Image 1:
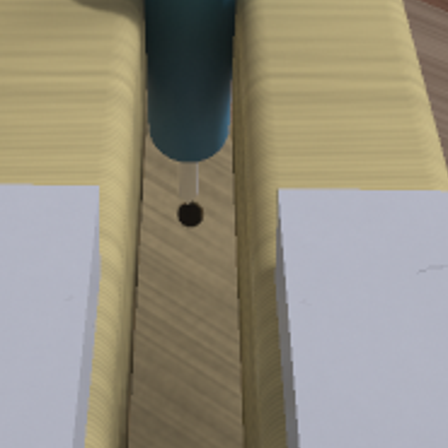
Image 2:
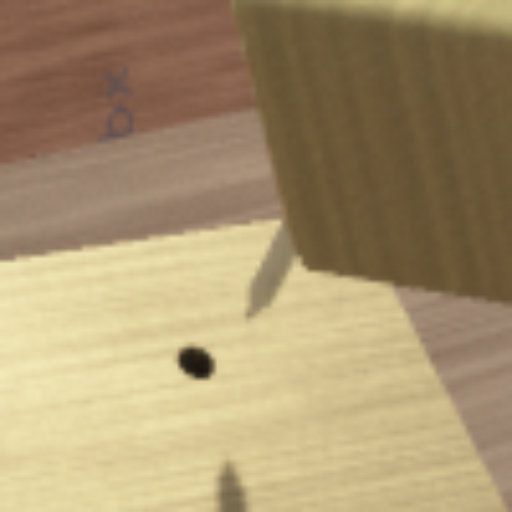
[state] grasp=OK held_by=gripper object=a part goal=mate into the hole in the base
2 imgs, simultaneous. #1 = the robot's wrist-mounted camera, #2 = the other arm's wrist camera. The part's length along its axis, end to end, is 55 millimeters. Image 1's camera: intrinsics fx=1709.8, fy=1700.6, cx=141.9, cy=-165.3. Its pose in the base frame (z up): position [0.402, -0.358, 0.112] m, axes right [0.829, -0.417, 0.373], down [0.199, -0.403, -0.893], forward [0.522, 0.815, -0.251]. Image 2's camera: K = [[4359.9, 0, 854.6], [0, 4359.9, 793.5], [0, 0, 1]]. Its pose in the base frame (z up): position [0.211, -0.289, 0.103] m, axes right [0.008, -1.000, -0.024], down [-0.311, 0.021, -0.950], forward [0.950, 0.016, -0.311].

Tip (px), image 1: (188, 203)
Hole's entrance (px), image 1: (190, 214)
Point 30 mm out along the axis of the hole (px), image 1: (191, 72)
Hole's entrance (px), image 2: (196, 362)
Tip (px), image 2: (248, 318)
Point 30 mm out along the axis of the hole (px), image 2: (339, 80)
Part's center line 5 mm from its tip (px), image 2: (272, 272)
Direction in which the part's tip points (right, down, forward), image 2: [-0.41, 0.51, 0.76]
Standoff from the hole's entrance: 7.0 mm
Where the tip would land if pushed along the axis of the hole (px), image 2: (216, 380)
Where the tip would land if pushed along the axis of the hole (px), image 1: (187, 232)

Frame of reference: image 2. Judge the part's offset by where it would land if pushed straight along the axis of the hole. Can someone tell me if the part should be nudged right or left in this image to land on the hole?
It should be nudged left.

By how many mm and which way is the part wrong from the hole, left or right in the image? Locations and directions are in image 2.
1.7 mm right

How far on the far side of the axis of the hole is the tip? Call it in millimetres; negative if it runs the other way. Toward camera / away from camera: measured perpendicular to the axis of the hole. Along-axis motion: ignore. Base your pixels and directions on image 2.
-0.6
